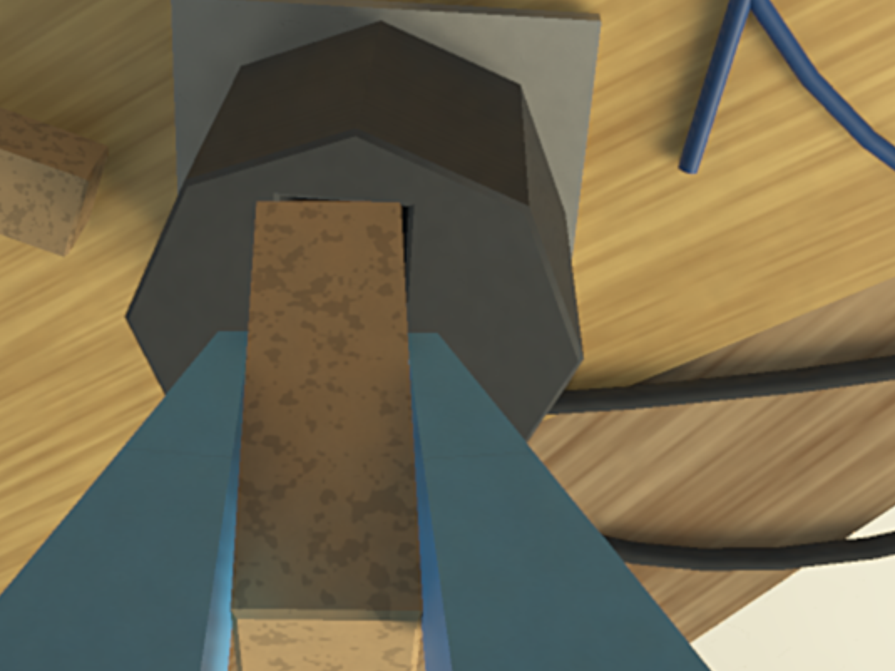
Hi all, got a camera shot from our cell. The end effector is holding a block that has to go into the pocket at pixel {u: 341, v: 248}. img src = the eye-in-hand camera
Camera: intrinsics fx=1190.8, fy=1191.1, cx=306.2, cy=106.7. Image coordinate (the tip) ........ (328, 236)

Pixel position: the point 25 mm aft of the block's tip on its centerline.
(327, 368)

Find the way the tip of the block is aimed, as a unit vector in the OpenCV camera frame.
[0.02, -0.67, 0.74]

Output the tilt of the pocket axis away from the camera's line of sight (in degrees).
31

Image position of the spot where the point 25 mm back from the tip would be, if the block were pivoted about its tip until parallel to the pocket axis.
(306, 326)

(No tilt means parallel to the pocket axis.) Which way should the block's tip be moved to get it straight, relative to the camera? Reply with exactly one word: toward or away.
away

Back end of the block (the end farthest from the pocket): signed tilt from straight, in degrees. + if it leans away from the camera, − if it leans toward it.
17°

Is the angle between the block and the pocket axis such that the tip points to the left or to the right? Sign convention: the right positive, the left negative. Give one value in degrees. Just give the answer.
-9

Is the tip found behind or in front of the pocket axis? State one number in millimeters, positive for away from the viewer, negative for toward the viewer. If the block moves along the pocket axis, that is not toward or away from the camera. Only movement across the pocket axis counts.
-15.4

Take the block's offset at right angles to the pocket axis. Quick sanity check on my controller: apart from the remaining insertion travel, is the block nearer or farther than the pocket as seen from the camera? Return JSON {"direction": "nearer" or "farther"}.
{"direction": "nearer"}

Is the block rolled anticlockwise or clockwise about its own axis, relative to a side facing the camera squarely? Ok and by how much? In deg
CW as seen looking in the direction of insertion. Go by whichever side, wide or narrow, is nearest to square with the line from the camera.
0°
